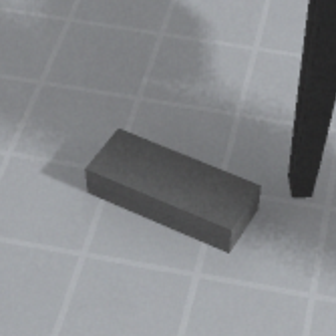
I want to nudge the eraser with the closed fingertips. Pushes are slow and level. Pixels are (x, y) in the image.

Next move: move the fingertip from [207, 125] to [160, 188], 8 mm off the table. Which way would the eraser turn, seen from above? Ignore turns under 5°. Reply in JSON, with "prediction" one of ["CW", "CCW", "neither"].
{"prediction": "CCW"}

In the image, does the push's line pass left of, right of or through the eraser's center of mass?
Left of it

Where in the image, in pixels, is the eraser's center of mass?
[172, 189]

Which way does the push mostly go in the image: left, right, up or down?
down
